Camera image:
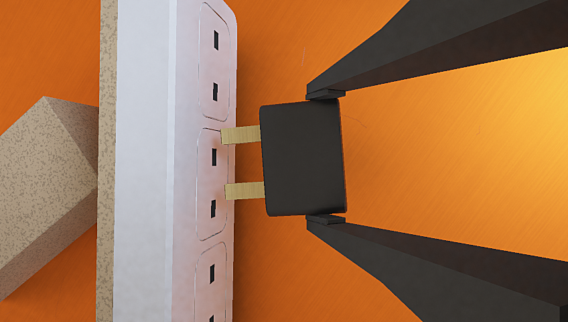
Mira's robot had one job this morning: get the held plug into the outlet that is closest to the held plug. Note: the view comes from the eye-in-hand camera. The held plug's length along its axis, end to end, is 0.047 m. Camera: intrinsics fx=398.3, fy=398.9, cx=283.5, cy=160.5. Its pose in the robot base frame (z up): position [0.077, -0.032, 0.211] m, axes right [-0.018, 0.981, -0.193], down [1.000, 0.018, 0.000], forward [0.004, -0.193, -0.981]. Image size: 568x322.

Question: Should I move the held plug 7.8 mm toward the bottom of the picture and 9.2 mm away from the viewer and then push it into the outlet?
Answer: No. Swing the held plug's rear end 5° toward the bottom of the picture, pivoting on its tip. Then make that move, and slide it straight in.
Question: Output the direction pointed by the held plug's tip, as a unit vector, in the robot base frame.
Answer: [0.09, -1.00, 0.00]
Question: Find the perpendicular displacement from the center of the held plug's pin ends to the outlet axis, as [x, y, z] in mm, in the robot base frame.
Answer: [8.2, 0.0, -8.9]
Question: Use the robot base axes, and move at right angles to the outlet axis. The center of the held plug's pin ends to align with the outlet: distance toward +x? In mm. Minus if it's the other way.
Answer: +8.2
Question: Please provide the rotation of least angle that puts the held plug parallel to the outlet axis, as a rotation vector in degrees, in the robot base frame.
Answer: [0, 0, -5]
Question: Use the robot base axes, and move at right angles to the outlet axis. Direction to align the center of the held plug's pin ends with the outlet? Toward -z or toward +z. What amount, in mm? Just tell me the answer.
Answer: -z, 8.9 mm
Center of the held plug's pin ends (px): [223, 164]
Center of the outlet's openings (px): [213, 183]
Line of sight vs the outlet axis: 69°
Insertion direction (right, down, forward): [-0.98, -0.02, 0.19]
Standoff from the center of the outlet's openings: 7.6 mm
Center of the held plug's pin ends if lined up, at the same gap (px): [230, 183]
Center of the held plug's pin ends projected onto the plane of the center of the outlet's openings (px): [206, 164]
